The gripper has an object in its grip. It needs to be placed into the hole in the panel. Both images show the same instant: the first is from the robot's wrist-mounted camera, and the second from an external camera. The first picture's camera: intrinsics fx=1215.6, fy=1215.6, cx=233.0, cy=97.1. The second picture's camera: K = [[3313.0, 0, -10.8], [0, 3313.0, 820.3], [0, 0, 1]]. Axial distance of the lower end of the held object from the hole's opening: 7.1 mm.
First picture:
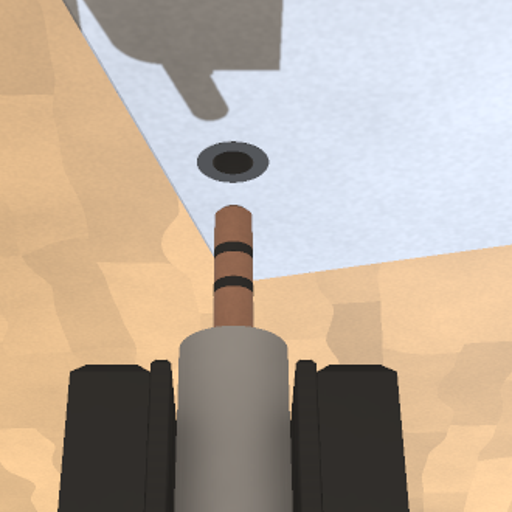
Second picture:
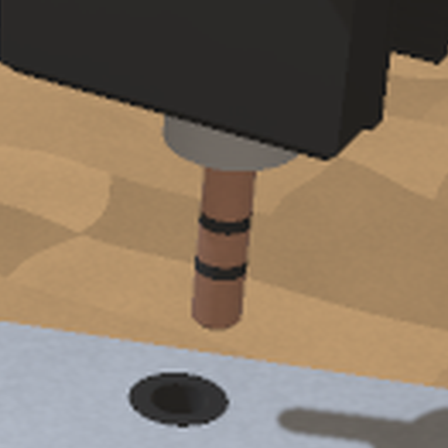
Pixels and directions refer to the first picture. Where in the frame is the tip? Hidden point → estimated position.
(233, 211)

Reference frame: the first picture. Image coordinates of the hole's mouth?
(232, 162)

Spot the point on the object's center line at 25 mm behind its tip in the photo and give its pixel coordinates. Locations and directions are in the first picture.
(233, 476)

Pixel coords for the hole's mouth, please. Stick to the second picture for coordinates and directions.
(178, 399)

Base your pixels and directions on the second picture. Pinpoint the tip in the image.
(215, 321)

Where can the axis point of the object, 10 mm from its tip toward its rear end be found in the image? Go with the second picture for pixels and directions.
(228, 191)

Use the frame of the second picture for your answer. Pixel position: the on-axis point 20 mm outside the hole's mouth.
(201, 143)

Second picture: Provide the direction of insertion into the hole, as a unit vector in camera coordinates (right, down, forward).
[-0.04, 0.77, 0.63]

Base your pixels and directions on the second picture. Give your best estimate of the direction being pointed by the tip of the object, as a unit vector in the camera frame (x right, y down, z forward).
[-0.04, 0.77, 0.63]

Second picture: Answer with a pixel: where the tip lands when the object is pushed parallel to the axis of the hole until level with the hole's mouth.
(207, 409)

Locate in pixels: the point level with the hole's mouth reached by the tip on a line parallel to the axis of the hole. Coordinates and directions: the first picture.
(233, 149)

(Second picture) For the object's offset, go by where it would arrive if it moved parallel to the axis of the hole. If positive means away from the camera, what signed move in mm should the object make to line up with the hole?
+0.9 mm

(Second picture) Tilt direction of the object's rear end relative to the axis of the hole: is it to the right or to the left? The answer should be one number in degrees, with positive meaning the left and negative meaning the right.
0

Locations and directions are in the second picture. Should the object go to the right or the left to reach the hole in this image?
The left

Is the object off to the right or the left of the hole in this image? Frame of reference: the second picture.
The right

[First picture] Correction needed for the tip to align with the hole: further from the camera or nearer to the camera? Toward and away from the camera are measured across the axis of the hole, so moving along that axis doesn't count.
Further

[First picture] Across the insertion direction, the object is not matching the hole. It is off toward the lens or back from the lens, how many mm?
Toward the lens, 2.3 mm.
